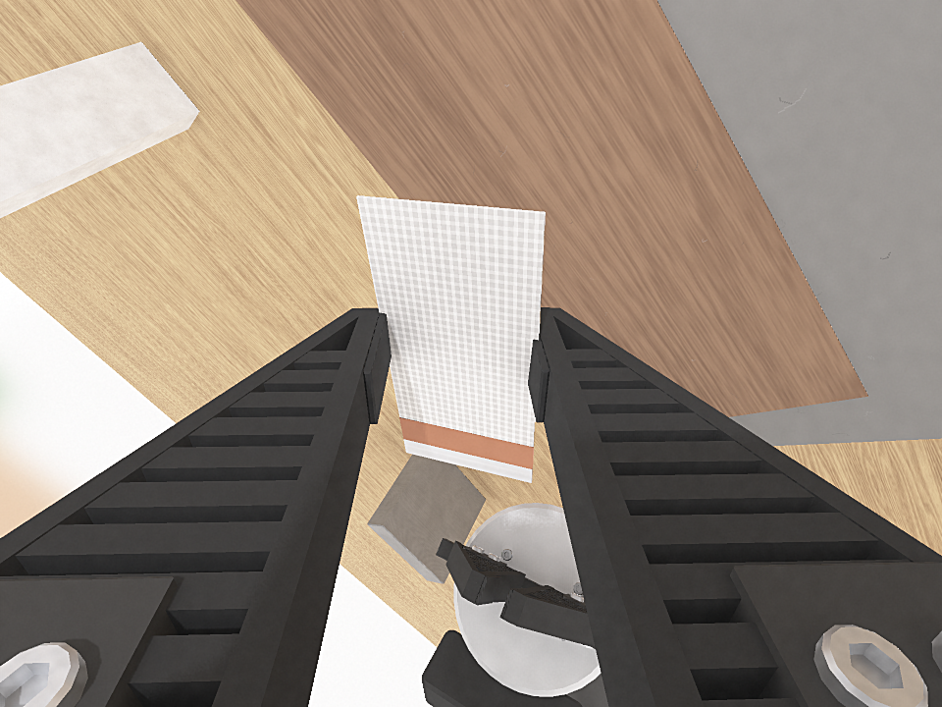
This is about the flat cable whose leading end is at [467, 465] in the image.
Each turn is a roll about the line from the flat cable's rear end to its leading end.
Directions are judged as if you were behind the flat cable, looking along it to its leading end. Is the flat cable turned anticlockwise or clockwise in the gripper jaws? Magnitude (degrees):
20° clockwise
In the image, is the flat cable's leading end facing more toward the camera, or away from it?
away
